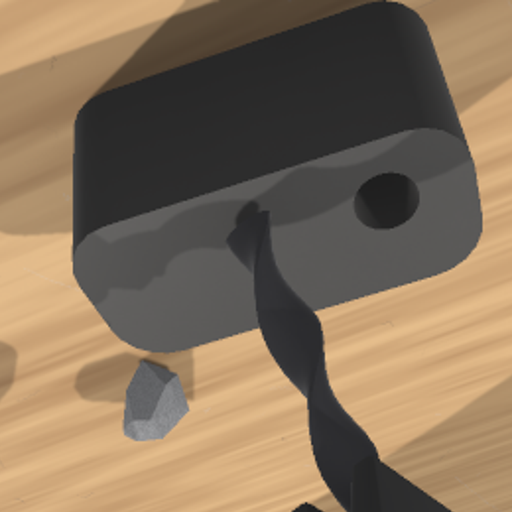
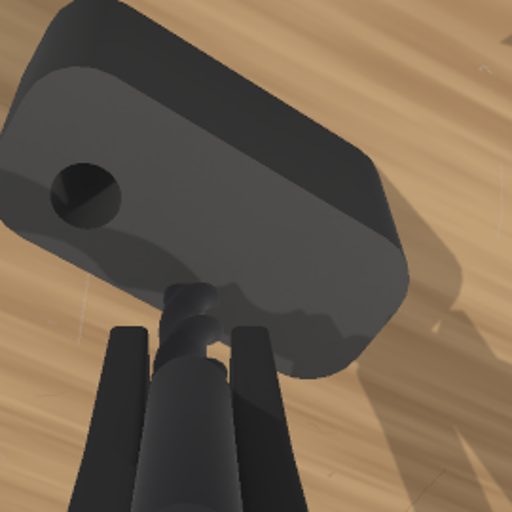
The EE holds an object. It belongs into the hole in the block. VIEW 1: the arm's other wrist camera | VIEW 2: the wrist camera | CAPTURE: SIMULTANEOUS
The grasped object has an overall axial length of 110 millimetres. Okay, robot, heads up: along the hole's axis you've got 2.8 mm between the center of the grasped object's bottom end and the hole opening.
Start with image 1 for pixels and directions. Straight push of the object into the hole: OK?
No. Tilt the object's tail end 12° left and 15° to the near side, pivoting on its leading end. Move the object 25.0 mm right and 2.6 mm to the far side. Then slide it straight in.
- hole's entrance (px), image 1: (386, 202)
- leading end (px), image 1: (247, 228)
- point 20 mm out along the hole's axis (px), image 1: (407, 281)
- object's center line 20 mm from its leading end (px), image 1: (288, 323)
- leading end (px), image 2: (191, 296)
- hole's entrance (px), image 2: (85, 196)
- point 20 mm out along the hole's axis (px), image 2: (75, 253)
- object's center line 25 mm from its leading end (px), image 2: (191, 328)
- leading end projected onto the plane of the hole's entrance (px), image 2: (191, 288)
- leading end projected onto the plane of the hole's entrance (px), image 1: (246, 217)
